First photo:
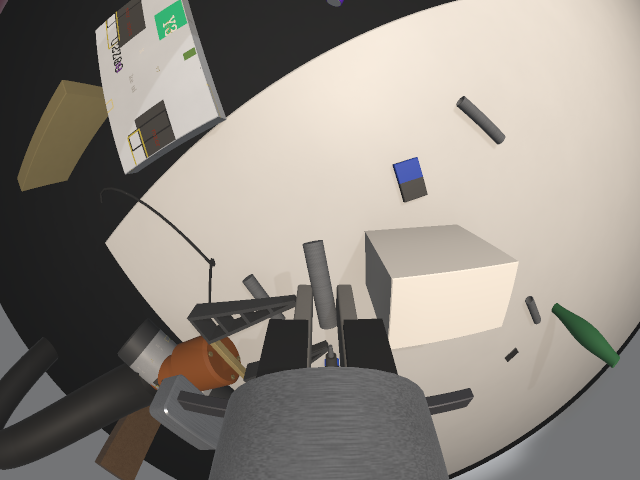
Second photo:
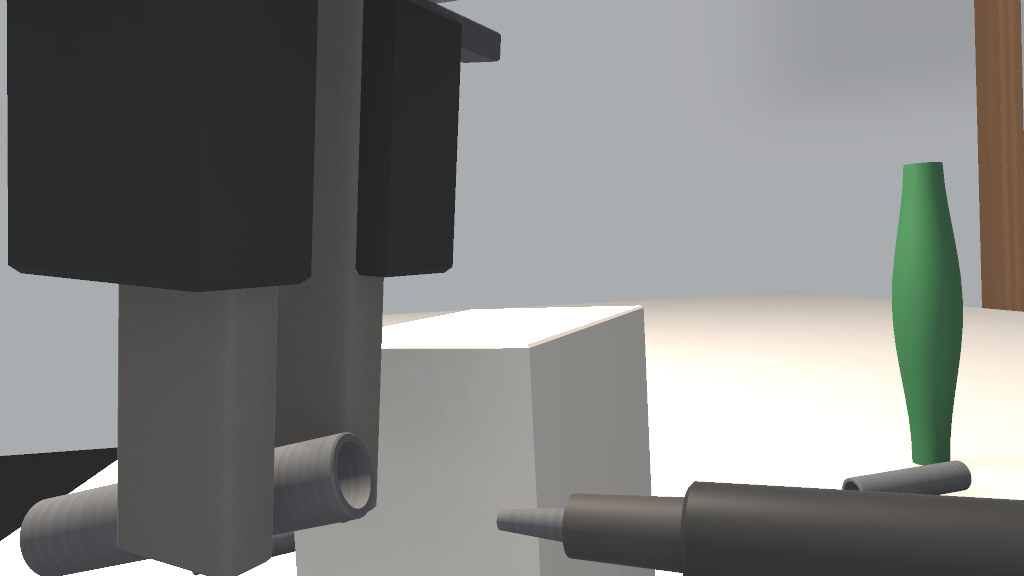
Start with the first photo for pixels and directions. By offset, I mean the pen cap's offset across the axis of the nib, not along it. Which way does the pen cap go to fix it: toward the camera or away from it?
Away from the camera, 4.9 mm.

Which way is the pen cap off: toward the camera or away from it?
Toward the camera, 4.9 mm.

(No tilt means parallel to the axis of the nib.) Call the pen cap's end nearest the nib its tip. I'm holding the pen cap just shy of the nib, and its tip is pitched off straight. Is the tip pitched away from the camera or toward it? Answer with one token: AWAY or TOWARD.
TOWARD

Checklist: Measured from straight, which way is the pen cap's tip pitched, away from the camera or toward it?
The tip is pitched 12° toward the camera.

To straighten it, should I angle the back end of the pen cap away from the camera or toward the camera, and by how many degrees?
Toward the camera, 12 degrees

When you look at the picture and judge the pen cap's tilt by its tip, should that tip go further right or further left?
The tip should go further left.
